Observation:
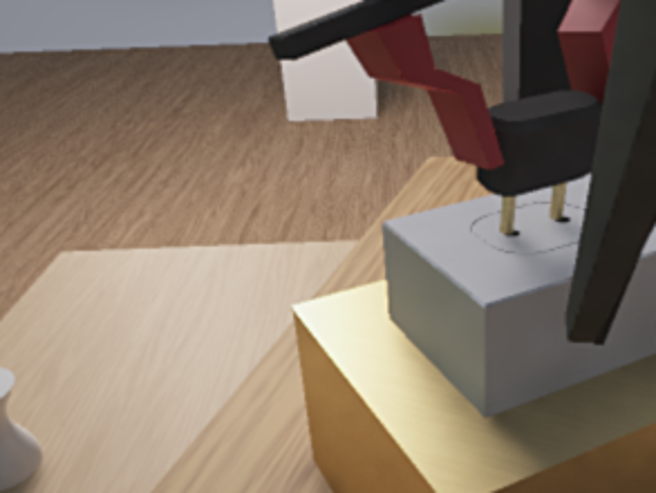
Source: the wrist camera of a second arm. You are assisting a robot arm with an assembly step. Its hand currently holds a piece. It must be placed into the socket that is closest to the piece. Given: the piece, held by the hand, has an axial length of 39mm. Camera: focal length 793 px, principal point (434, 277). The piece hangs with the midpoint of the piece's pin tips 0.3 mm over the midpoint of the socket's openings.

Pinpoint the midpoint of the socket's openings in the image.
(537, 226)

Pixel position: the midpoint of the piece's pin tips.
(531, 224)

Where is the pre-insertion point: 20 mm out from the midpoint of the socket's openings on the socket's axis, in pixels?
(539, 165)

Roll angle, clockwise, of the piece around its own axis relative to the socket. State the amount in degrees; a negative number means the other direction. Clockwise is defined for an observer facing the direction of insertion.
-2.1

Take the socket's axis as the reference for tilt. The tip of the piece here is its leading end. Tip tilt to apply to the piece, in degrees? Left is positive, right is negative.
-3.6°

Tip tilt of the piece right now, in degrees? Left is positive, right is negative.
+3.6°

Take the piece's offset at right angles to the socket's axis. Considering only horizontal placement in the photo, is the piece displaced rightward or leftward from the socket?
It's displaced leftward.

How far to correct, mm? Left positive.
-1.9 mm

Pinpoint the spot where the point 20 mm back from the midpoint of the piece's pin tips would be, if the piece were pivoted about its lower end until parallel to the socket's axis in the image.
(533, 163)

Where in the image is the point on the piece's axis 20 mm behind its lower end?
(537, 166)

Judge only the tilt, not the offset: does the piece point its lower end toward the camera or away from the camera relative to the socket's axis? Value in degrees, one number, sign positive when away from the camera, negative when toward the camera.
4.7

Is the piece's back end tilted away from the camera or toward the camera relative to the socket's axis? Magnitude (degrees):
4.7° toward
